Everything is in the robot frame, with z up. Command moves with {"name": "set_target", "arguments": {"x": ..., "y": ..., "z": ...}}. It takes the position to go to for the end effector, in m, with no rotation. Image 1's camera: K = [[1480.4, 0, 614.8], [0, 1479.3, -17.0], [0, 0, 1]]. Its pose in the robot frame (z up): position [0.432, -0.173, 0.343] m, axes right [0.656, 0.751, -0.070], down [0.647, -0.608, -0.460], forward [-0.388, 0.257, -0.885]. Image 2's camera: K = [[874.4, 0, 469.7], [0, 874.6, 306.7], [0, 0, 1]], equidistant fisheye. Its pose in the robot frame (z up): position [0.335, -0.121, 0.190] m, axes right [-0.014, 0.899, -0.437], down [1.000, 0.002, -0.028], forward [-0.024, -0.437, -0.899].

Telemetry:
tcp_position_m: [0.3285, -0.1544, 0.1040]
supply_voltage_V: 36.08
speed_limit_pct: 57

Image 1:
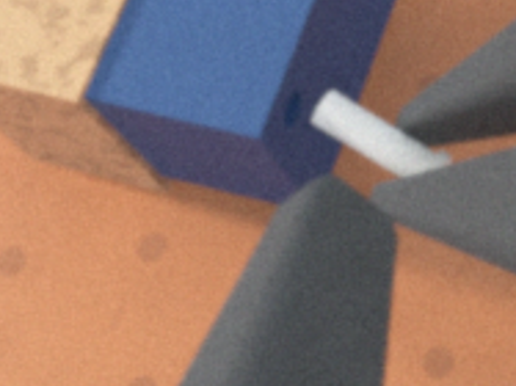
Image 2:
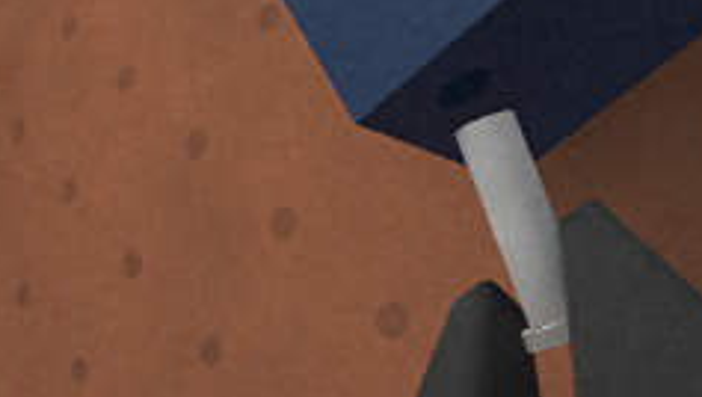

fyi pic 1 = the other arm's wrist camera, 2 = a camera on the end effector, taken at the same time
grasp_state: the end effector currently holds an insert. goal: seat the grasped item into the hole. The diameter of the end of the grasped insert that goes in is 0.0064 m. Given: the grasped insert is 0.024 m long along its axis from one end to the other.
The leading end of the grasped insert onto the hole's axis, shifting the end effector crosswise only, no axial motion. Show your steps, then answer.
Now at [0.3285, -0.1544, 0.1040]
Move by [0.0003, -0.0005, -0.0033]
x: 0.3285 + 0.0003 = 0.3288
y: -0.1544 - 0.0005 = -0.1549
z: 0.1040 - 0.0033 = 0.1007
Answer: {"name": "set_target", "arguments": {"x": 0.3288, "y": -0.1549, "z": 0.1007}}
